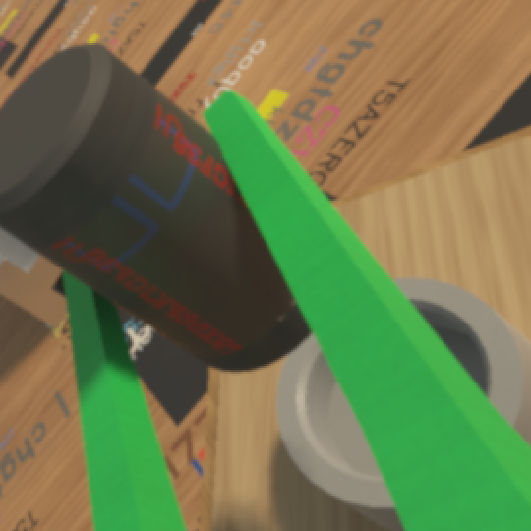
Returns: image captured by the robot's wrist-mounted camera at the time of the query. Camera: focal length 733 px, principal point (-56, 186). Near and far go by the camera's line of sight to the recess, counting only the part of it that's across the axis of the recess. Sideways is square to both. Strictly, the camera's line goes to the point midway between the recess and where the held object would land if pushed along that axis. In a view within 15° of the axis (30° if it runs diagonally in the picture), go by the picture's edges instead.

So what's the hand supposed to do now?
It's lined up and straight, so slide it straight in.
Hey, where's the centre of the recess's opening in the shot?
(383, 384)
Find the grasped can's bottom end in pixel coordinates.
(261, 294)
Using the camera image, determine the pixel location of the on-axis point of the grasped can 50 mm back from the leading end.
(58, 145)
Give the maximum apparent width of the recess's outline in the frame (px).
186 px
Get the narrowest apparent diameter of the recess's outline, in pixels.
164 px
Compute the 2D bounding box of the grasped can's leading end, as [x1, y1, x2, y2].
[198, 227, 335, 366]
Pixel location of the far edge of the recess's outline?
(323, 340)
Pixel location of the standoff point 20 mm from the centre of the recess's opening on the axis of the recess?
(320, 338)
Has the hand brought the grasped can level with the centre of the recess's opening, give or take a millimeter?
no
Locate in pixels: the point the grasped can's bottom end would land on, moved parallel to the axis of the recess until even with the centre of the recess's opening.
(383, 384)
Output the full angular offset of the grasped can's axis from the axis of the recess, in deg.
0 degrees
